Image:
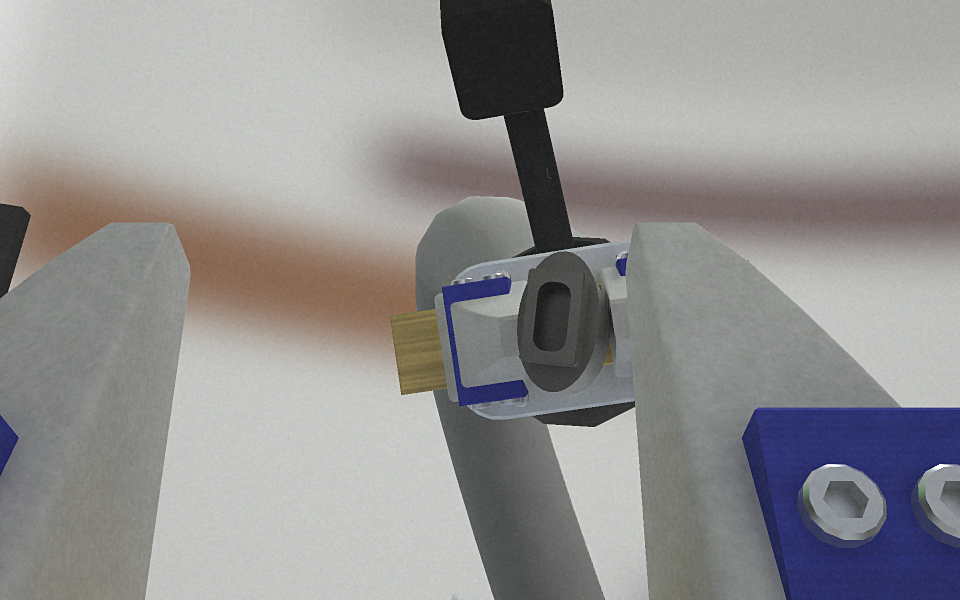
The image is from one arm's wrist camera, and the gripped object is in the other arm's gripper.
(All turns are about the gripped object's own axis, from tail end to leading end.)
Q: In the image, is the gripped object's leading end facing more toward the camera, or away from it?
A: toward
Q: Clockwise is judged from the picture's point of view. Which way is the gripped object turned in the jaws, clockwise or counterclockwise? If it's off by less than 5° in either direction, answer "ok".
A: clockwise
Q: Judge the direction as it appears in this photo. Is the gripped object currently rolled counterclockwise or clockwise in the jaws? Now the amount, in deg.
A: clockwise, 15°
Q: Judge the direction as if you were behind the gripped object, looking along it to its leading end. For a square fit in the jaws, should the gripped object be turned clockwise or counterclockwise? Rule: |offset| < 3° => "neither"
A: clockwise
